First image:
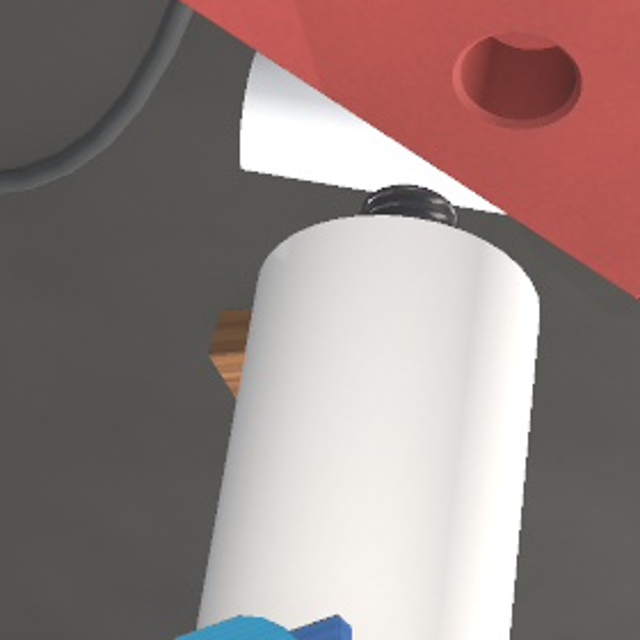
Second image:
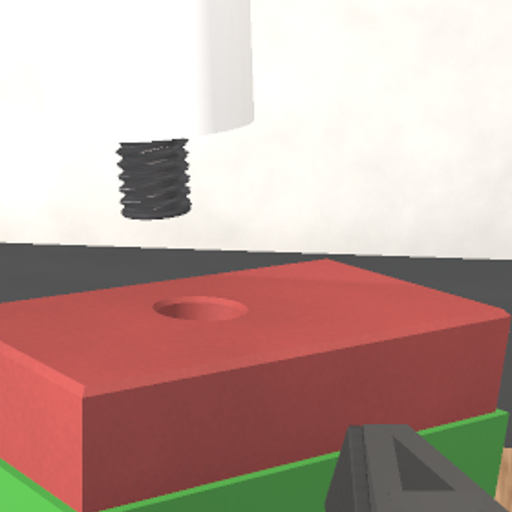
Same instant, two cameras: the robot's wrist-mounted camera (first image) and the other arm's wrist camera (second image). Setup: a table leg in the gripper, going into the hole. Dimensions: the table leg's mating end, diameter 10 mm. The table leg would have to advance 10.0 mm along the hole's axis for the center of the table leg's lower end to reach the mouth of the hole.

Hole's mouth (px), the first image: [516, 81]
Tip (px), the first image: [409, 213]
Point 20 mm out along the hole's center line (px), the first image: [490, 232]
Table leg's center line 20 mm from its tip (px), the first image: [386, 381]
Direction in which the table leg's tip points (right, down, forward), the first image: [0.14, -0.85, 0.51]
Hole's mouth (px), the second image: [200, 308]
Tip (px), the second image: [156, 212]
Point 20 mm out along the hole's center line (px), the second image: [207, 147]
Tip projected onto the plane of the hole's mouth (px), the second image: [154, 286]
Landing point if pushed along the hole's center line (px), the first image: [424, 142]

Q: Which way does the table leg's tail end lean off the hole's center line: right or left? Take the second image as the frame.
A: Left

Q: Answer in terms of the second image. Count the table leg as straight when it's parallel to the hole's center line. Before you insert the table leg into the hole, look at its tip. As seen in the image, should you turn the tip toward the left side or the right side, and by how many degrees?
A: The left side, 5 degrees

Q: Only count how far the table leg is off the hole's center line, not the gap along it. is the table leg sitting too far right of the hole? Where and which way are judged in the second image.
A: no

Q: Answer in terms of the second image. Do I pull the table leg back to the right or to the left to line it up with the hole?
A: right

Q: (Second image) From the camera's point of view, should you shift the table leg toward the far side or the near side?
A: The near side

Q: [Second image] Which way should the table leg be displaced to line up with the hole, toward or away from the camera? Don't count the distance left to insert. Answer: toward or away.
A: toward
